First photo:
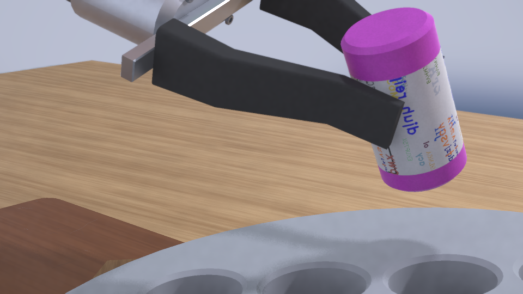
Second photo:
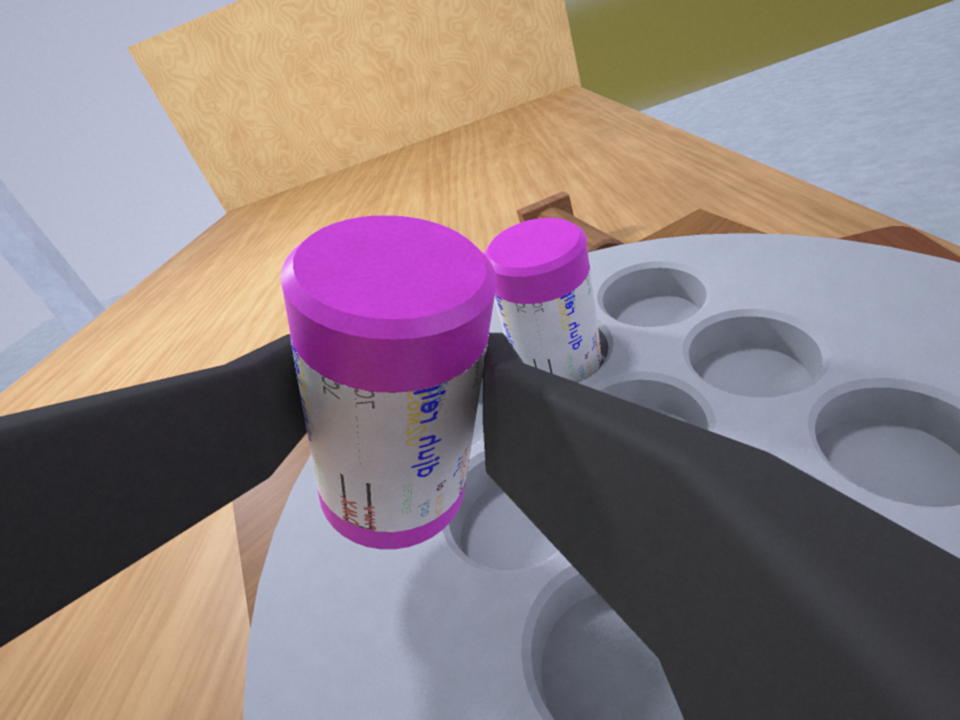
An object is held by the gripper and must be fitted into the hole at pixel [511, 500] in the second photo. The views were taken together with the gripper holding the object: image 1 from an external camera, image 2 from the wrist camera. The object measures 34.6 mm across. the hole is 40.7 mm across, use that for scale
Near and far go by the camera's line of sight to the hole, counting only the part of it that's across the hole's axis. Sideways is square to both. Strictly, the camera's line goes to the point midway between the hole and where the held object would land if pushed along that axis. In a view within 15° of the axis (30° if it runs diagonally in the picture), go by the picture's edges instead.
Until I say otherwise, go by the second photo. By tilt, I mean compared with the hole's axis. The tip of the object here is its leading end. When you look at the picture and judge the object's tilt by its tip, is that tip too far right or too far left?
The tip is too far left.
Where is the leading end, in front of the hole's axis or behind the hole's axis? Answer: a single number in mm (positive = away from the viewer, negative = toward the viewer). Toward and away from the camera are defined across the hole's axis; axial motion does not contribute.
-4.4
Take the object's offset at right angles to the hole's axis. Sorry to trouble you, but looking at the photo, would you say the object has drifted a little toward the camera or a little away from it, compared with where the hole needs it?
toward
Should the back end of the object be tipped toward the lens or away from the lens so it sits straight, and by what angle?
Away from the lens, 9°
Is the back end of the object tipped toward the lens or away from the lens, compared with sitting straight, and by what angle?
Toward the lens, 9°
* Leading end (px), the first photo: (424, 168)
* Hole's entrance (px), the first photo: (441, 275)
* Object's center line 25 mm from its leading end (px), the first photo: (409, 116)
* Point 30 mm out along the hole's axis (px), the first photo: (436, 200)
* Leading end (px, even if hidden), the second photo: (393, 486)
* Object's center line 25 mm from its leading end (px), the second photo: (393, 418)
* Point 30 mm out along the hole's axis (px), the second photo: (487, 438)
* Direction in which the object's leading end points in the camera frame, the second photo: [-0.11, 0.74, 0.67]
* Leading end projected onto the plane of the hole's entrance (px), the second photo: (436, 556)
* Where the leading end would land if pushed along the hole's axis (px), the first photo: (430, 250)
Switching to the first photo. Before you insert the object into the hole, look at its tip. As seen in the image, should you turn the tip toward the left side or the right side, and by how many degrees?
The left side, 9 degrees
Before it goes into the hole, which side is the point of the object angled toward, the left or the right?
It's angled toward the right.
